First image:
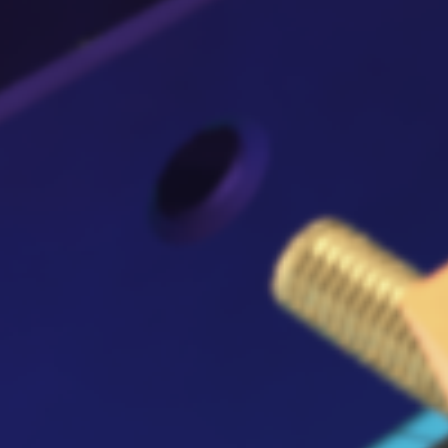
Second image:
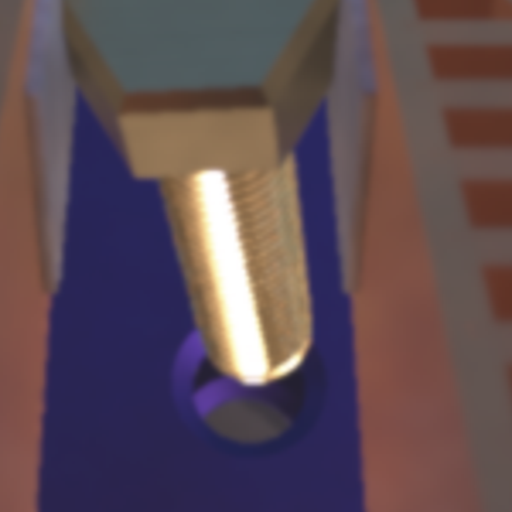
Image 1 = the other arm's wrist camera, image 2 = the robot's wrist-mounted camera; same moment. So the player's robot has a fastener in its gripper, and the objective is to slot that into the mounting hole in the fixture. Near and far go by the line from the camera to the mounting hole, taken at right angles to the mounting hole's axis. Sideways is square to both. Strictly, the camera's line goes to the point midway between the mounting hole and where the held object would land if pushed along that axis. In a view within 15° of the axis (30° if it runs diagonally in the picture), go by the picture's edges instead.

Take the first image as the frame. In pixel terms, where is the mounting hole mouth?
(209, 181)
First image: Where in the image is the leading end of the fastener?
(310, 261)
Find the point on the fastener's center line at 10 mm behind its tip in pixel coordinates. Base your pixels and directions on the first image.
(386, 314)
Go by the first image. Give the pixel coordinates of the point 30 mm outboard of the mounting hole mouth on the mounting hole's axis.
(412, 354)
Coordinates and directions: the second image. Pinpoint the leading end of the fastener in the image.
(255, 329)
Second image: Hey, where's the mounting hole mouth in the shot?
(249, 382)
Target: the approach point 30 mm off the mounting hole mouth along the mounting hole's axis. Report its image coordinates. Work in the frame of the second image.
(258, 249)
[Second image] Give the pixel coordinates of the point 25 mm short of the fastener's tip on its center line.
(233, 207)
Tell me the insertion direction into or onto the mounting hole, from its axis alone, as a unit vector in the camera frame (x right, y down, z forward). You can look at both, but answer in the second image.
[0.00, 0.53, 0.85]
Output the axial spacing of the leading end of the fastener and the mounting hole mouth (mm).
15.6 mm
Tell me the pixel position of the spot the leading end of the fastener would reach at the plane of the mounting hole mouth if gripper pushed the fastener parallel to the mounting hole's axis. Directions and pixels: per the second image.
(251, 392)
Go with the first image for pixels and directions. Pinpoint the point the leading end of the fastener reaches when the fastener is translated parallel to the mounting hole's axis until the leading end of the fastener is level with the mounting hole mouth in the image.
(207, 174)
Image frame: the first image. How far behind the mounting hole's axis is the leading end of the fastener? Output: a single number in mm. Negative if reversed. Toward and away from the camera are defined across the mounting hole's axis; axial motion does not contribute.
-1.0
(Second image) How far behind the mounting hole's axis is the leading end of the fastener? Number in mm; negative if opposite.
-1.0
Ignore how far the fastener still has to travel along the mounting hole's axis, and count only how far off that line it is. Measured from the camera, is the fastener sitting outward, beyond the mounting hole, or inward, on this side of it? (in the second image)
Inward
